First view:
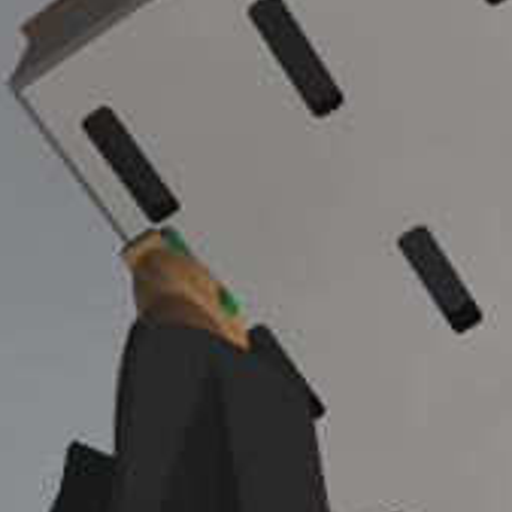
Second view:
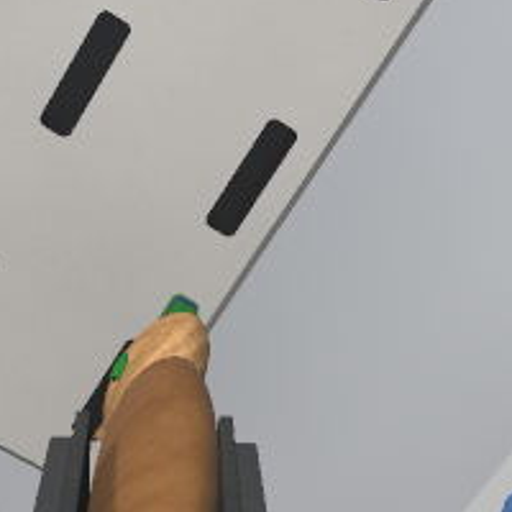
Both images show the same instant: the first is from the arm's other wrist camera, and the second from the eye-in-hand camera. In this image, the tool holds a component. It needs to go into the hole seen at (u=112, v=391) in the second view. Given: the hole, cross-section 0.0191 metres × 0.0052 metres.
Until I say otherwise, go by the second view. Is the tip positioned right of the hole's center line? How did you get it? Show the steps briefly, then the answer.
Tip at (157, 337), hole at (112, 391)
Gap along the axis ≈ 10.1 mm
Pushed straight in, it lands at (158, 314)
Its miss has a component of 40.1 px right
Scale that way ≈ 6.3 px/mm
Offset = 40.1 / 6.3 = 6.4 mm
Answer: Yes
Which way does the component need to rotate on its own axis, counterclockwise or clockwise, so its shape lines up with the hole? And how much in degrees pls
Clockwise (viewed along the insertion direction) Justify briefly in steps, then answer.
Across its tip, its midline runs from (149, 332) to (165, 342)
Matched to the hole, that would run from (149, 332) to (165, 342)
So it's rolled about 0°
Answer: 0 deg
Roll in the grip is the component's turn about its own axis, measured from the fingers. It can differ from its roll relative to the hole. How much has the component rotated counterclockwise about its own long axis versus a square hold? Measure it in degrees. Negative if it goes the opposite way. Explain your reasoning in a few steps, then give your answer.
Across its tip, its midline runs from (149, 332) to (165, 342)
Square in the fingers, that would run from (147, 337) to (167, 337)
So it's rolled about 29° clockwise
Answer: -29
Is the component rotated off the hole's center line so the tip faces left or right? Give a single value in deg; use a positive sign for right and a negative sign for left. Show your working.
Tip at (157, 337)
50 mm back along its center line: (152, 494)
If it were straight, that would be at (152, 494)
The difference has a component of 0.0 px right
At about 8.63 px/mm, that's 0.0 / 8.63 = 0.0 mm
Its tail end leans asin(0.0 / 50) = 0° that way
Answer: 0
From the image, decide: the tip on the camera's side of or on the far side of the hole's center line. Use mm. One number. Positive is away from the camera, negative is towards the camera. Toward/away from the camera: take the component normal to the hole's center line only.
-13.9
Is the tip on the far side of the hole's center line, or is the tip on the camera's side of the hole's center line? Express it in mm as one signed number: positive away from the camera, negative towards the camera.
-13.9
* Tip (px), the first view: (192, 270)
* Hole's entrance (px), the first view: (131, 166)
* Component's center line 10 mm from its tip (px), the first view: (192, 297)
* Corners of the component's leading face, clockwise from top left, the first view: (156, 238), (173, 227), (228, 302), (211, 312)
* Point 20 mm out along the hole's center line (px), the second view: (106, 445)
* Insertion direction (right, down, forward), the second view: [-0.03, -0.43, 0.90]
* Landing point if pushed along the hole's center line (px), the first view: (193, 245)
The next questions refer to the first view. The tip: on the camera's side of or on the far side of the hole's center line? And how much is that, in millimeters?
11.4 mm to the far side
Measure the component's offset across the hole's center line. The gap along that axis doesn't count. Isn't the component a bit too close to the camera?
No
